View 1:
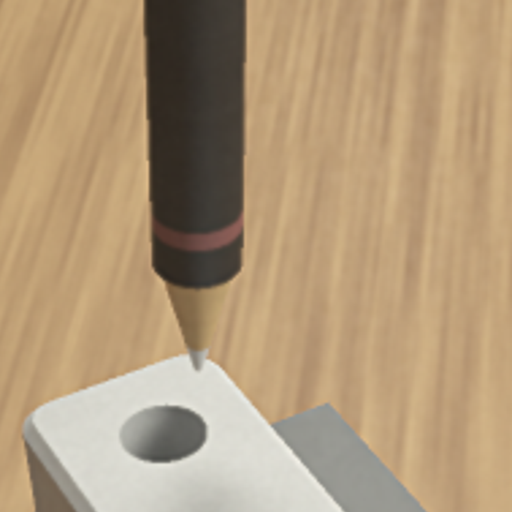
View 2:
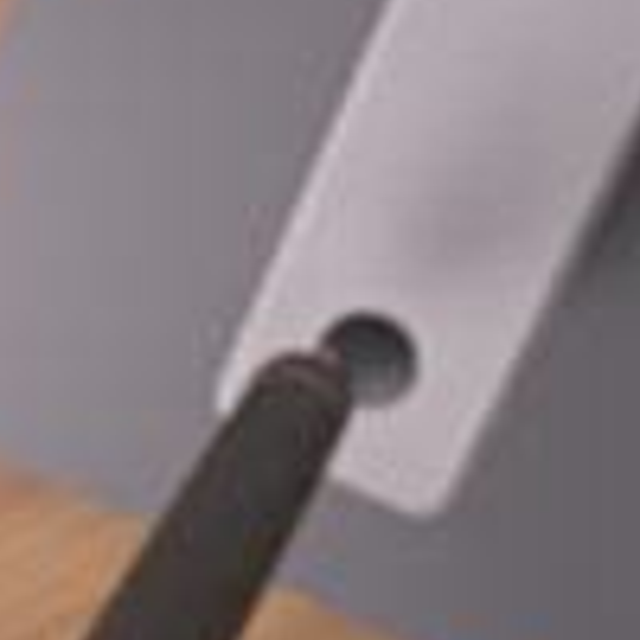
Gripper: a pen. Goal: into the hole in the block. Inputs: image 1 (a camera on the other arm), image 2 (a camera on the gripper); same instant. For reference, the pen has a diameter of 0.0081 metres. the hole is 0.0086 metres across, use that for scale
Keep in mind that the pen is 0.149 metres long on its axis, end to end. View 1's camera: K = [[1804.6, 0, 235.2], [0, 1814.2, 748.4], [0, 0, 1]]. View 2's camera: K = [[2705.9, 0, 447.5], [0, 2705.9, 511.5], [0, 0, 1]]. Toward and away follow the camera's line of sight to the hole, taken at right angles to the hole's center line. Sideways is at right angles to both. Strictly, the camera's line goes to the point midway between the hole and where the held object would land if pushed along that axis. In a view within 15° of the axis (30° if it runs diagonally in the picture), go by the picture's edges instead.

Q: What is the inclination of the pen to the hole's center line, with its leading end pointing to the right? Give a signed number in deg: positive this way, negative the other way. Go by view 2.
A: +1
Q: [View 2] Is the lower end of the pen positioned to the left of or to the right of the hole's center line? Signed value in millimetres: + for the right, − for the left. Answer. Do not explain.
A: -3.0
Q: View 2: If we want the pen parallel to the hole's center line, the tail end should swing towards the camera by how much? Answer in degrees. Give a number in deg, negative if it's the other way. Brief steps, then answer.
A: If it were straight, the pen would be seen about 22° from end-on
It's seen about 19° from end-on
Its tail end leans 22 - 19 = 3° nearer to the camera, so its leading end points further from the camera
=> -3
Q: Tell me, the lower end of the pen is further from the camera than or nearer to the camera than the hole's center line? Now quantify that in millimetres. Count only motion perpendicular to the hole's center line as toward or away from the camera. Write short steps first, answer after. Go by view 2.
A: View 2: leading end at [327, 355], hole at [367, 361]
View 1: leading end at [198, 368], hole at [163, 433]
Let g be the gap along the axis, d the offset away from view 2's camera, and s the offset to the right in view 2
s ≈ -3.0 mm
In view 2 it looks 0.8 mm out along the axis: 0.38 g + 0.93 d + 0.02 s = 0.8
In view 1 it looks 5.7 mm out along the axis: 0.77 g + 0.58 d - 0.26 s = 5.7
Solving: g = 8.2 mm, d = -2.4 mm
=> Nearer, 2.4 mm
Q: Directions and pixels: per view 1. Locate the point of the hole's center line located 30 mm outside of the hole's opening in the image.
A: [138, 155]
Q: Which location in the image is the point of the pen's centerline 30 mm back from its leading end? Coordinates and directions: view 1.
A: [195, 74]
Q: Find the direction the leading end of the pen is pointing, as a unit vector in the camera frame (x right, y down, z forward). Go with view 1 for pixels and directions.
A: [-0.01, 0.62, 0.78]
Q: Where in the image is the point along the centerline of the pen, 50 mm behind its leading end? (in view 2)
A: [189, 596]
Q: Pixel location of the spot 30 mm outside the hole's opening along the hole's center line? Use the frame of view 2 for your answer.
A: [303, 509]
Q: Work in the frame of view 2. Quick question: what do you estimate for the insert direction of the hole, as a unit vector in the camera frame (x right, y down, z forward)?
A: [0.12, -0.40, 0.91]
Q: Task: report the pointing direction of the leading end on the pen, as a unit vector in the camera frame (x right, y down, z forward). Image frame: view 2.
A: [0.12, -0.34, 0.93]
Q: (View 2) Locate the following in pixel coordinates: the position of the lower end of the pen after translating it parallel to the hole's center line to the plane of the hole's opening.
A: [344, 319]
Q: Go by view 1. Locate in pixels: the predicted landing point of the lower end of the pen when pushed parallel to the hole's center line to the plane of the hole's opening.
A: [203, 437]
